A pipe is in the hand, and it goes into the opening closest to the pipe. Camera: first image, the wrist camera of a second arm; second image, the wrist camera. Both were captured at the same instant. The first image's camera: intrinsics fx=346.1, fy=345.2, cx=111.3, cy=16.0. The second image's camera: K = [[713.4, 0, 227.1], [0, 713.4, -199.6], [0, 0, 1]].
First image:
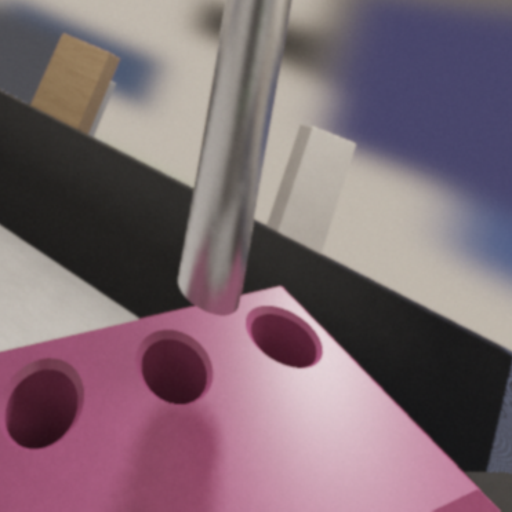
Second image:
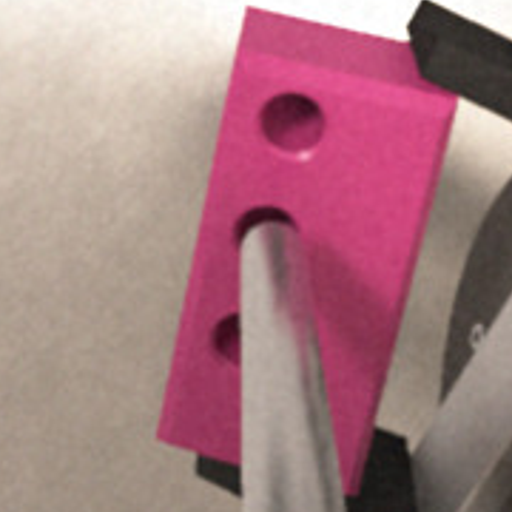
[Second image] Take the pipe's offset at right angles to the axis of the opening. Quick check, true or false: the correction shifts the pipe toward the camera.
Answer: False

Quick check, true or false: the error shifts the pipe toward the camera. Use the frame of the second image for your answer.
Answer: True

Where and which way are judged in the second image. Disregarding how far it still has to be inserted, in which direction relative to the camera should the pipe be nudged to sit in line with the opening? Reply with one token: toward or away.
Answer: away

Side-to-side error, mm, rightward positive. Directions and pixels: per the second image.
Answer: 1.0 mm

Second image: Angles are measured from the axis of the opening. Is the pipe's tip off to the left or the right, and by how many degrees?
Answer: The left, 5°

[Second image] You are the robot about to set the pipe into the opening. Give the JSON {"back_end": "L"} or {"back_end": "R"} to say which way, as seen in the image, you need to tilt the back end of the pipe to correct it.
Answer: {"back_end": "L"}

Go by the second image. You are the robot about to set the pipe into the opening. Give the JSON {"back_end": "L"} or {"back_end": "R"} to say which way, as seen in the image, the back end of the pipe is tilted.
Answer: {"back_end": "R"}

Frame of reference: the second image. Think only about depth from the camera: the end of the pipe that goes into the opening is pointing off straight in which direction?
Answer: Away from the camera
